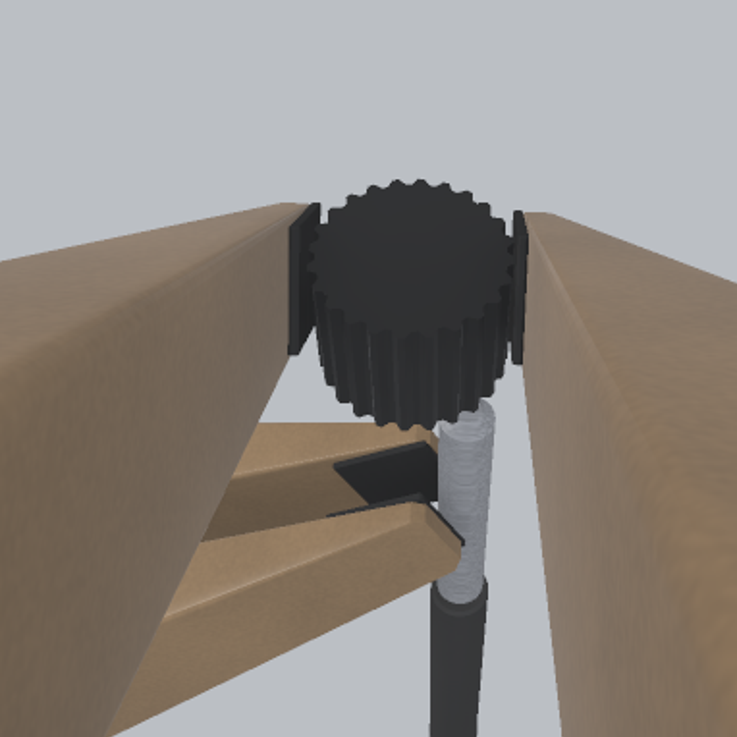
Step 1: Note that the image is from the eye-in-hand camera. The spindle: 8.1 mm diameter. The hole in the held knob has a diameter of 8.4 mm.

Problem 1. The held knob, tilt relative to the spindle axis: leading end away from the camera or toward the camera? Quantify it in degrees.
Away, 4°
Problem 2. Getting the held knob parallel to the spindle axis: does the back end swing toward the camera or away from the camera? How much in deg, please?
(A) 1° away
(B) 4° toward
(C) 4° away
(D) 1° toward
C
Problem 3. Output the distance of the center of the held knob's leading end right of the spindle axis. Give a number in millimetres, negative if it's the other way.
-7.5
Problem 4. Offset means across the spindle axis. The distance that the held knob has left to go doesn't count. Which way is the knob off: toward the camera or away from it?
Away from the camera, 0.9 mm.
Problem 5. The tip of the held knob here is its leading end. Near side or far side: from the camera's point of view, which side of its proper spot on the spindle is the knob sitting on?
Far side
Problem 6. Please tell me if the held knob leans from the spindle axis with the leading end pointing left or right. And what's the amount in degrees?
0°
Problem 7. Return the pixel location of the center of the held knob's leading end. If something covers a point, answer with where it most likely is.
(413,349)
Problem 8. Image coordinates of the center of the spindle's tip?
(467,409)
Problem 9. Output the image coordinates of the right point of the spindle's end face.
(482,409)
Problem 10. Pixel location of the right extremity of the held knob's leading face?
(500,350)
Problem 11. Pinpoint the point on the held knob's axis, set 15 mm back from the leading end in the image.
(412,278)
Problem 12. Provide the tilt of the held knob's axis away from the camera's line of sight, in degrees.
35°
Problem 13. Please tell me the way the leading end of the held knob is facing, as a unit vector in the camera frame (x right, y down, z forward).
[-0.02, 0.67, 0.74]
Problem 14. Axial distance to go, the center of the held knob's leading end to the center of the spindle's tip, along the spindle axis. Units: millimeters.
12.3 mm
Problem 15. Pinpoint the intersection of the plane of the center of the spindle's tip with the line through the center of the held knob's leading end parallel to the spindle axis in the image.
(414,404)
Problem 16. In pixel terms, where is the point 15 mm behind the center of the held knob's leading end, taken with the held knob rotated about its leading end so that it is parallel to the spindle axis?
(412,272)
